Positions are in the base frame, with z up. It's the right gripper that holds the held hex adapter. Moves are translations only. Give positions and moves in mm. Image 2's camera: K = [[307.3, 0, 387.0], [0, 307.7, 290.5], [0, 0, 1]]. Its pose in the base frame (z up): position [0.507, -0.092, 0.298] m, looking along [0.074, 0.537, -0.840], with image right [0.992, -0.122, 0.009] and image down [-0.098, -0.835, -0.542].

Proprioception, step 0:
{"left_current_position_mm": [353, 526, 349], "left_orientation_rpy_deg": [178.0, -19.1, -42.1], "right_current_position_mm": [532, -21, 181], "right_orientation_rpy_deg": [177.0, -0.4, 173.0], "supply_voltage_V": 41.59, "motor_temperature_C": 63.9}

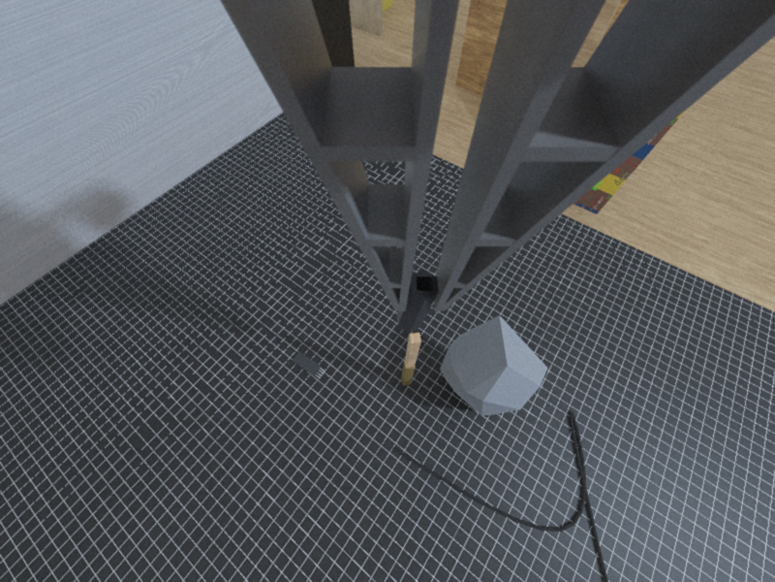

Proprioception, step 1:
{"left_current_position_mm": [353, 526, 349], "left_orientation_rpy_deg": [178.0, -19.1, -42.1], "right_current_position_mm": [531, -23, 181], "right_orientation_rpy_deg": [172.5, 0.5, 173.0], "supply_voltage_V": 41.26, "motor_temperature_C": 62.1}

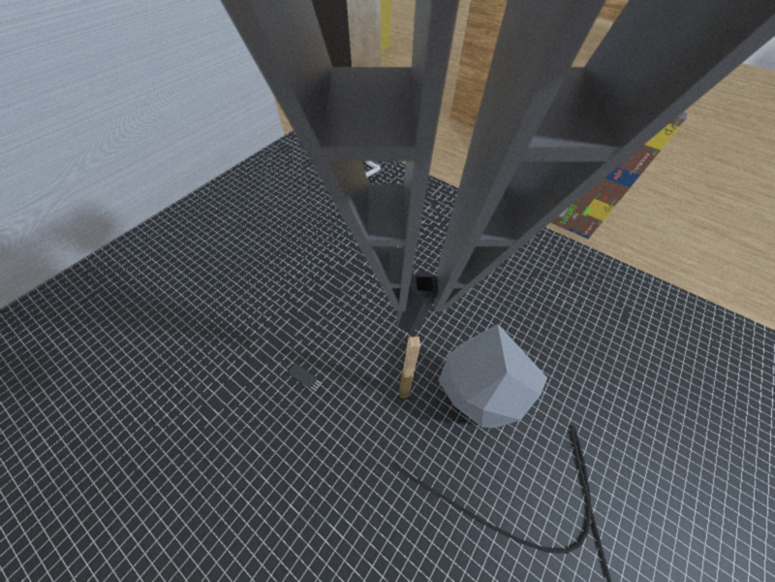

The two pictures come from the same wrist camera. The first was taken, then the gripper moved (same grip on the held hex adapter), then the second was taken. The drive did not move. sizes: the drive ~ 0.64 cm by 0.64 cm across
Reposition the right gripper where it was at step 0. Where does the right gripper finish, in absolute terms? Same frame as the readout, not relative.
[532, -21, 181]

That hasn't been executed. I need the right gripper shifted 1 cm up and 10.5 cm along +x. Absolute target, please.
[636, -23, 191]
